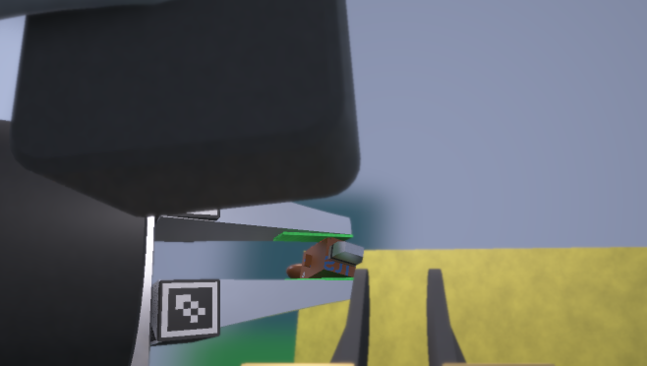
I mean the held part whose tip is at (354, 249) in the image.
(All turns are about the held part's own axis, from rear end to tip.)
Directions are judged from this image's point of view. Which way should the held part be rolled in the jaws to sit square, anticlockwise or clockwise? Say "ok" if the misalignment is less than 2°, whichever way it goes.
anticlockwise
